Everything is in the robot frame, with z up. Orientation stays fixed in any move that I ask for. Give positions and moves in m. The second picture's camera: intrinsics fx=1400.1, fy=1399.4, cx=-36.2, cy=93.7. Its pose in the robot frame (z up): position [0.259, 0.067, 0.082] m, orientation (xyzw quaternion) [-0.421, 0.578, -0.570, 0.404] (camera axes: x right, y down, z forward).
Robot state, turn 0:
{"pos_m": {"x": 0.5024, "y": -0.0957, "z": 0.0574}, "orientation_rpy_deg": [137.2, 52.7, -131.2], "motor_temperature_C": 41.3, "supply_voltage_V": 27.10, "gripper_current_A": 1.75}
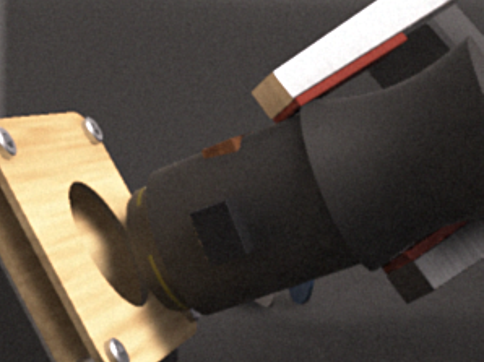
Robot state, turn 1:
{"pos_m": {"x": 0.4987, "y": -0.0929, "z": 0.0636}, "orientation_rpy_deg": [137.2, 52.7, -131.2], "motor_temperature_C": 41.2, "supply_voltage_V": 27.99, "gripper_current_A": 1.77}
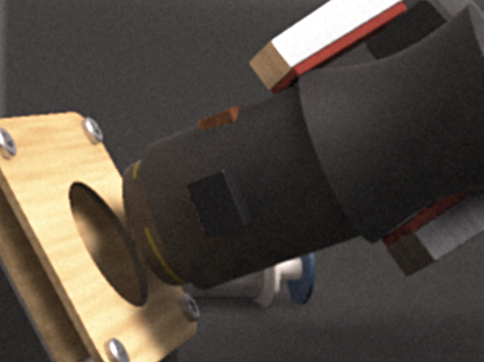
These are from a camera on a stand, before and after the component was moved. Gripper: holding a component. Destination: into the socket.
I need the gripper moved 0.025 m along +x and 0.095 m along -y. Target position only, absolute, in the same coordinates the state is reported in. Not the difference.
{"x": 0.5237, "y": -0.1879, "z": 0.0636}
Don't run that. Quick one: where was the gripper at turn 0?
{"x": 0.5024, "y": -0.0957, "z": 0.0574}
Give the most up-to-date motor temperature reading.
41.2 C
